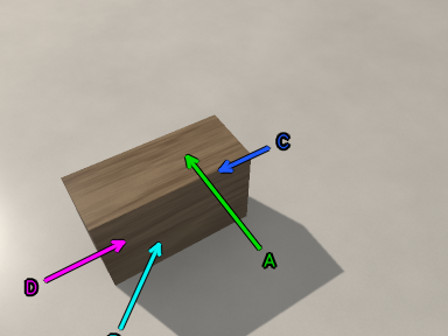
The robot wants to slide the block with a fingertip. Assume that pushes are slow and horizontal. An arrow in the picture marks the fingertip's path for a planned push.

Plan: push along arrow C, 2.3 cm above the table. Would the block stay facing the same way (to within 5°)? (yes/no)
yes
